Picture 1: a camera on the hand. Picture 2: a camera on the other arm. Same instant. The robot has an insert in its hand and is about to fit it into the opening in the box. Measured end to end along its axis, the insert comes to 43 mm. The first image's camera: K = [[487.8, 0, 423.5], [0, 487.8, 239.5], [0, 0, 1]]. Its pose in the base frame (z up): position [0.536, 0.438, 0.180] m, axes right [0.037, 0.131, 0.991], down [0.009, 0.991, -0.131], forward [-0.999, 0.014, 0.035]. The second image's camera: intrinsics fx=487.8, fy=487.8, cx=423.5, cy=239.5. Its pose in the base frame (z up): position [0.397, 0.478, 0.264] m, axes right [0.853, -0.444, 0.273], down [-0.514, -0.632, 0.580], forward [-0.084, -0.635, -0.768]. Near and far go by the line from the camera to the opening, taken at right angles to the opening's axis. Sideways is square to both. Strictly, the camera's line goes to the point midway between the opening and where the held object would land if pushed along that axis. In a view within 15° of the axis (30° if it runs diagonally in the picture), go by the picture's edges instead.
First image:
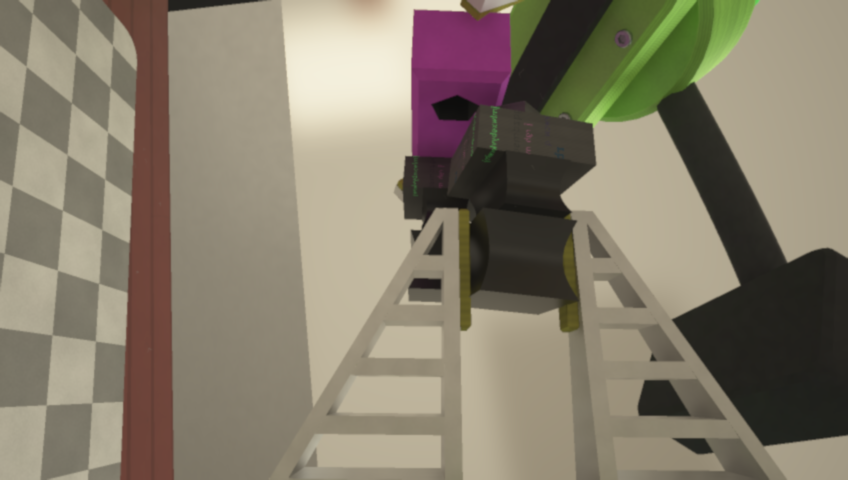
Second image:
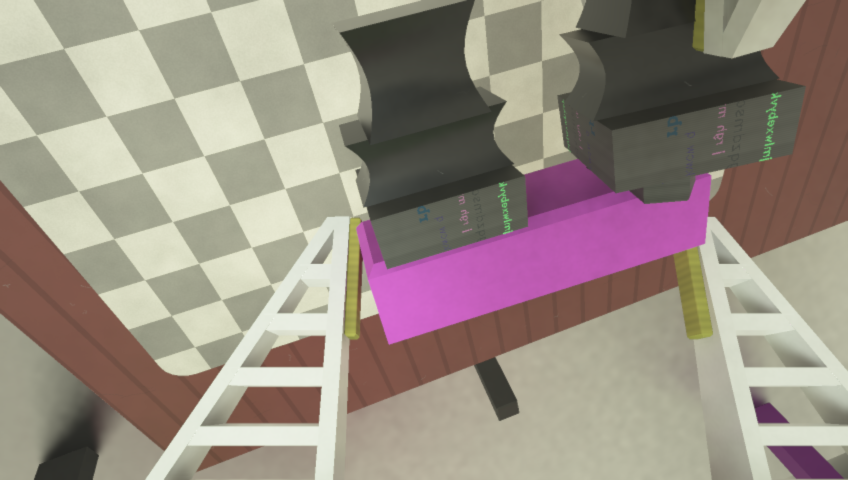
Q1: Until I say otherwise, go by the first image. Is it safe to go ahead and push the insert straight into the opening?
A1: Not yet. Swing the insert's rear end 2 degrees right, pivoting on its tip. Twist it 9 degrees counterclockwise, as seen from its rear end. Shift the insert 13.4 mm left and 2.1 mm towards the camera. Then push it straight in.
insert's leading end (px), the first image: (516, 113)
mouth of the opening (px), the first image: (455, 109)
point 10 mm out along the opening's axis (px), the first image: (454, 150)
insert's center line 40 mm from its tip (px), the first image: (512, 290)
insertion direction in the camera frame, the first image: [0.03, -0.96, 0.29]
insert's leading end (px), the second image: (661, 191)
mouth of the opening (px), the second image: (617, 166)
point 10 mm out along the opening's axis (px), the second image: (616, 115)
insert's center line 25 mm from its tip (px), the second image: (663, 32)
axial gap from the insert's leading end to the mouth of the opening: 0.3 mm
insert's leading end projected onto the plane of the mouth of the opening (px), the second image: (661, 193)
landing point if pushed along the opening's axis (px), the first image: (515, 112)
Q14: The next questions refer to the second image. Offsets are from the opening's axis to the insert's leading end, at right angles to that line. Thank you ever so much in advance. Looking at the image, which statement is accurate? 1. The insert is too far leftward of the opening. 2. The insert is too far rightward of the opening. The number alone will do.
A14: 2
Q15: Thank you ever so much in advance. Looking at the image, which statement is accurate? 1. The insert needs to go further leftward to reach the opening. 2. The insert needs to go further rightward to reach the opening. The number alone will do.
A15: 1
